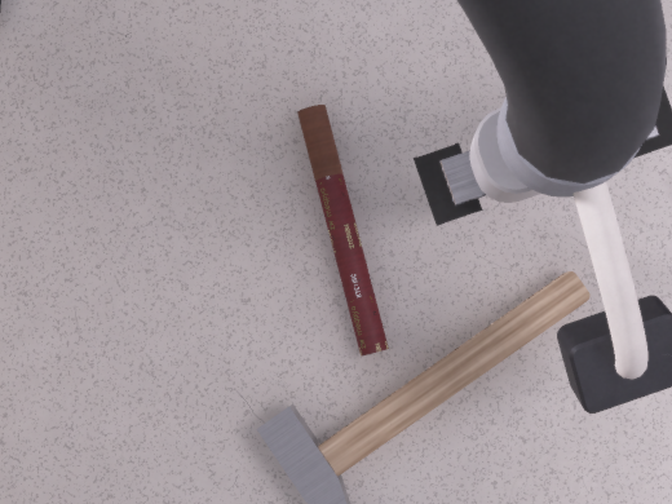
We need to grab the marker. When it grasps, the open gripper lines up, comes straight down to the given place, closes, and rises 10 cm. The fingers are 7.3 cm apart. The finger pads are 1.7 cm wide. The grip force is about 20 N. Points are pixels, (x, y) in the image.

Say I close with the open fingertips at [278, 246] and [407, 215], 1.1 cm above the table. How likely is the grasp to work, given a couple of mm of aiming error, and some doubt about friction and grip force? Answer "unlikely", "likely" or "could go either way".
could go either way
